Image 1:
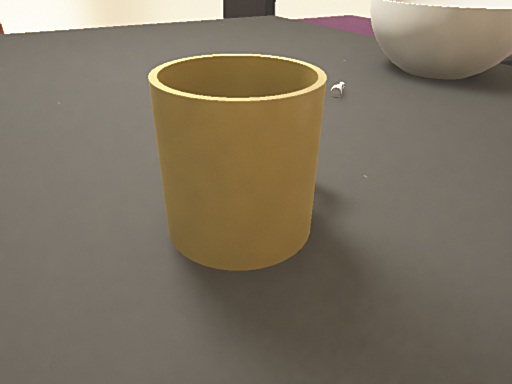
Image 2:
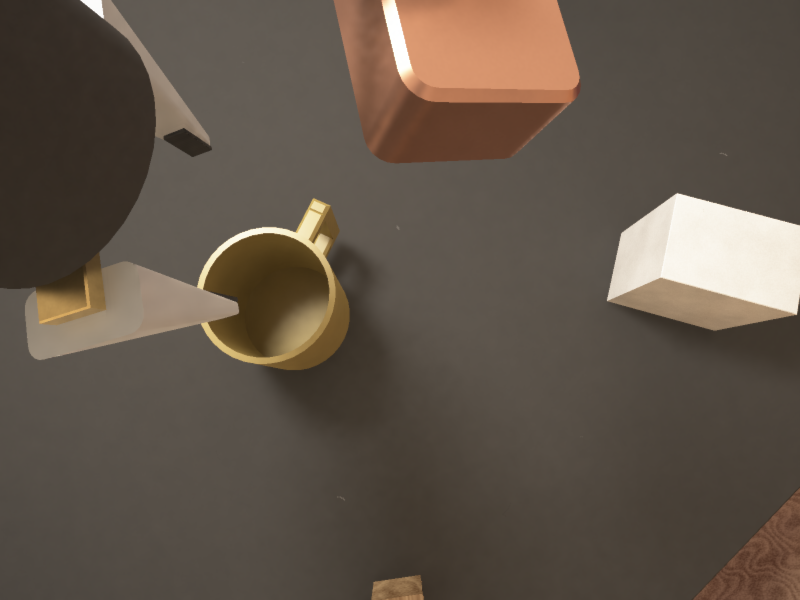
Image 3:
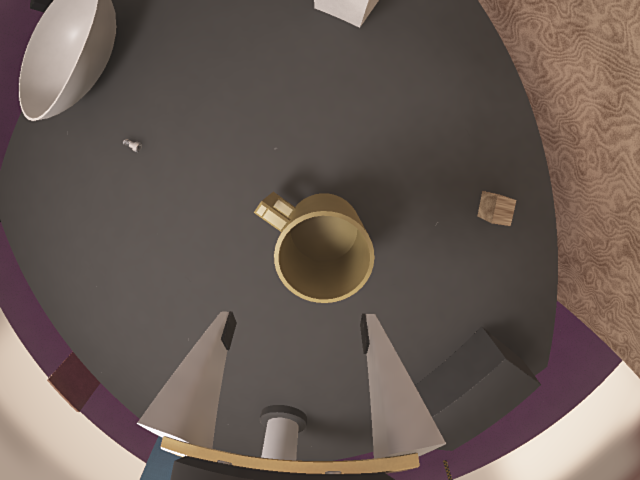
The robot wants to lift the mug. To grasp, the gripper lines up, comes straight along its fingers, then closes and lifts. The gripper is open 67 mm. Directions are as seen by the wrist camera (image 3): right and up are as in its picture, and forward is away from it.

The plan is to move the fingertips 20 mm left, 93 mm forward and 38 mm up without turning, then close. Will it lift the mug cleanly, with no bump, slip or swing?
Yes
